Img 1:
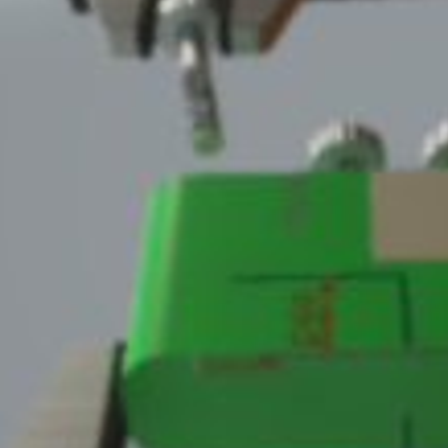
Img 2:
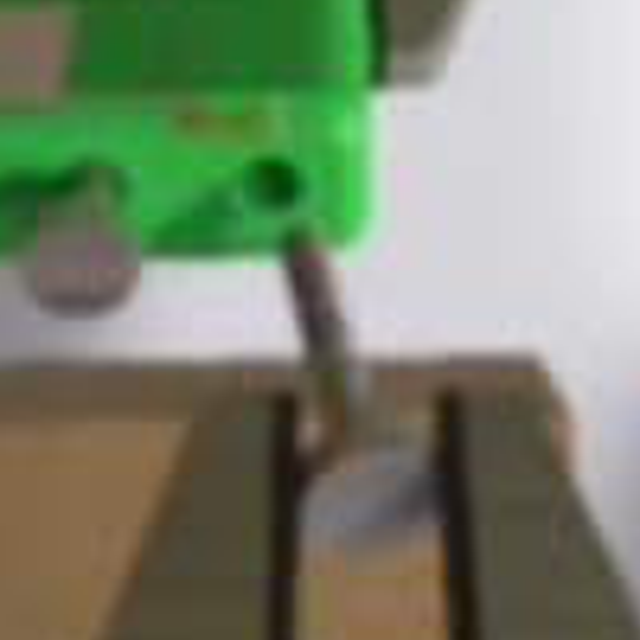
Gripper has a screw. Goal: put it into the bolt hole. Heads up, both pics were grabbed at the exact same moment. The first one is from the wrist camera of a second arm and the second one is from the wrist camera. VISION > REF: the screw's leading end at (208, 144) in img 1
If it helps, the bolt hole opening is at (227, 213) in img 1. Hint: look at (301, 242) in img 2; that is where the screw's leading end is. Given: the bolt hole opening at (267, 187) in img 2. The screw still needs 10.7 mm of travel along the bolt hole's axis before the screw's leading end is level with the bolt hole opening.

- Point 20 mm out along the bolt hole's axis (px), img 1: (236, 113)
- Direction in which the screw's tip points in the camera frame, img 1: [0.20, 0.62, -0.76]
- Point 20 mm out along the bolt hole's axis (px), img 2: (262, 339)
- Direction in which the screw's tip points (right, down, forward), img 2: [-0.22, -0.51, 0.83]
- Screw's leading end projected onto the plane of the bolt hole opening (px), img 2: (302, 165)
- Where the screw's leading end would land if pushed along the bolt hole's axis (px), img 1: (201, 200)
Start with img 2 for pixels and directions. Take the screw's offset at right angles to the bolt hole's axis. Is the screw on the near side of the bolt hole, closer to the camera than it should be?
Yes
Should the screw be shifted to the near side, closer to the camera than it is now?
No
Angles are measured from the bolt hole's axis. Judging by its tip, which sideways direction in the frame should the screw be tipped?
Right
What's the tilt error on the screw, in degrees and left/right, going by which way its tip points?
9.4° left
